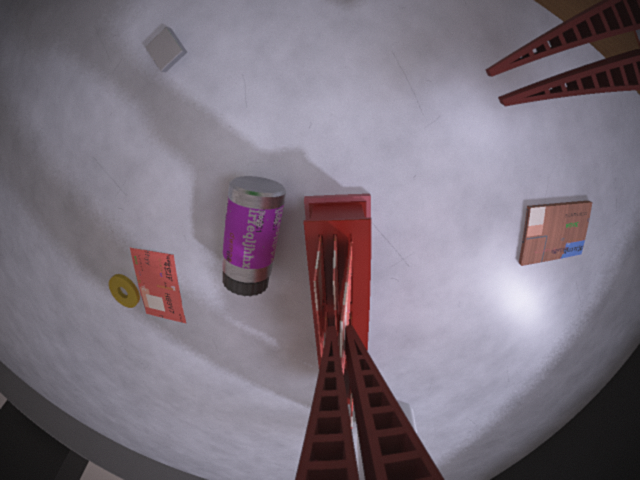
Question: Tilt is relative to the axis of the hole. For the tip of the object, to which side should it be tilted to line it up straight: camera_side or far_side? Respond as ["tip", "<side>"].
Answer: ["tip", "camera_side"]
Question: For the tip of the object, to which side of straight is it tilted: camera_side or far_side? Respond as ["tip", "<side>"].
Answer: ["tip", "far_side"]
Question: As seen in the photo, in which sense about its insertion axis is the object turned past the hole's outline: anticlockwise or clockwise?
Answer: clockwise
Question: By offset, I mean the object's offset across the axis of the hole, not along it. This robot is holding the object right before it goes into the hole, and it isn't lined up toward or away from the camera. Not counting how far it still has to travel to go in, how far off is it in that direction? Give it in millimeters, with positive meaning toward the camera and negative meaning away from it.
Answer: -4.0 mm
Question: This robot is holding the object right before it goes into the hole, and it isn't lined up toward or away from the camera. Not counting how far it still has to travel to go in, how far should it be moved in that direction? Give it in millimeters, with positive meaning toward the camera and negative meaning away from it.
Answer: +4.0 mm
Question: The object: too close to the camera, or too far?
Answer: Too far
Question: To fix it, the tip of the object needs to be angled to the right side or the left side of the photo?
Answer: It needs to be angled to the left side.
